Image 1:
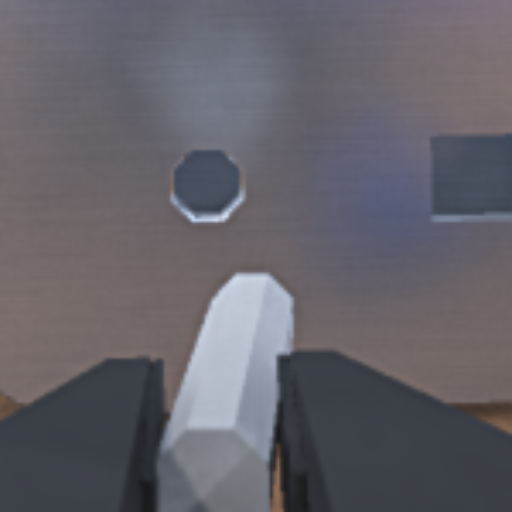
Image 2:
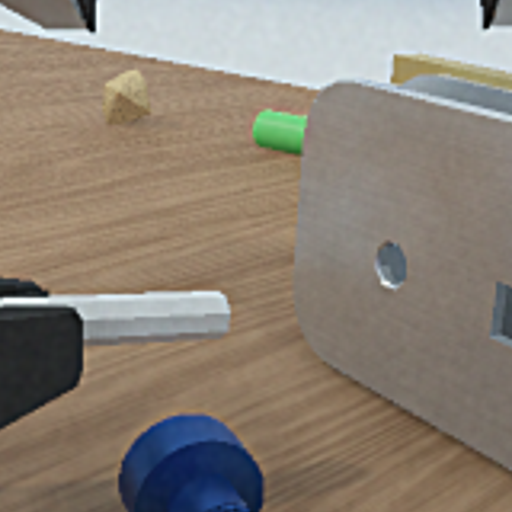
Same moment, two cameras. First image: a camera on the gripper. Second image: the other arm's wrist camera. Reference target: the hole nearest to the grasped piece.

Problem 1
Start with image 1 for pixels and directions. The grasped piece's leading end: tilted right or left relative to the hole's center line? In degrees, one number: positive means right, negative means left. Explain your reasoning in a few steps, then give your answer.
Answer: Leading end at x=252, y=316
30 mm back along its center line: x=227, y=421
If it were straight, that would be at x=267, y=458
The difference has a component of 39.1 px left
At about 14.33 px/mm, that's 39.1 / 14.33 = 2.7 mm
Its rear end leans asin(2.7 / 30) = 5° that way, so its leading end points right
=> +5
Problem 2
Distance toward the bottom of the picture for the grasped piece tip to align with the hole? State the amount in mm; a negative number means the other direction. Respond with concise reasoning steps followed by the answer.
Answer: Leading end at x=252, y=316, hole at x=207, y=184
Gap along the axis ≈ 39.2 mm
Pushed straight in, it lands at x=241, y=202
Its miss has a component of 17.9 px toward the bottom of the picture
Scale that way ≈ 8.83 px/mm
Offset = 17.9 / 8.83 = 2.0 mm
=> -2.0
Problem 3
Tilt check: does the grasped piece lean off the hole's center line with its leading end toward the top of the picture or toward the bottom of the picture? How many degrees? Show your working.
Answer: Leading end at x=252, y=316
30 mm back along its center line: x=227, y=421
If it were straight, that would be at x=267, y=458
The difference has a component of 36.8 px toward the top of the picture
At about 14.48 px/mm, that's 36.8 / 14.48 = 2.5 mm
Its rear end leans asin(2.5 / 30) = 5° that way, so its leading end points toward the bottom of the picture
=> 5° down
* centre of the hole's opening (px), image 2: x=391, y=264
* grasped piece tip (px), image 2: x=219, y=315
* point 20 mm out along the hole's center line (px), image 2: x=302, y=279
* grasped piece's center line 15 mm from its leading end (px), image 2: x=132, y=318
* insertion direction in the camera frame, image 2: [0.83, -0.14, 0.55]
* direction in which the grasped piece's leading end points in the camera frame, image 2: [0.87, -0.03, 0.50]
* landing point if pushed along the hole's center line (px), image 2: x=404, y=281
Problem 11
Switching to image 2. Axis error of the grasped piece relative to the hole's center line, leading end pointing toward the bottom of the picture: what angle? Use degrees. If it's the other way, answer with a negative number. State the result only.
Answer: +7
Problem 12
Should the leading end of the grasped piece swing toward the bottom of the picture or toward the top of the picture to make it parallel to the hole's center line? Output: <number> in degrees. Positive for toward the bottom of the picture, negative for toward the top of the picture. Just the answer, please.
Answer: -7
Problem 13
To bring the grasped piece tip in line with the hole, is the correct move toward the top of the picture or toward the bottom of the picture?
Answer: up
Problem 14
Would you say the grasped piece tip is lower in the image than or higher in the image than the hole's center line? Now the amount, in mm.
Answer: 3.5 mm lower
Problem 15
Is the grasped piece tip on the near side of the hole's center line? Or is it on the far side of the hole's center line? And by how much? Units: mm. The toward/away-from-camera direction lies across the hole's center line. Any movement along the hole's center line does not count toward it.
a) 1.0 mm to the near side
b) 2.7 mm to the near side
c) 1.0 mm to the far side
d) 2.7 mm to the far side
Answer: b
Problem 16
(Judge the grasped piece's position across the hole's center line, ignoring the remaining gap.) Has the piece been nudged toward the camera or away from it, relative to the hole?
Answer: Toward it
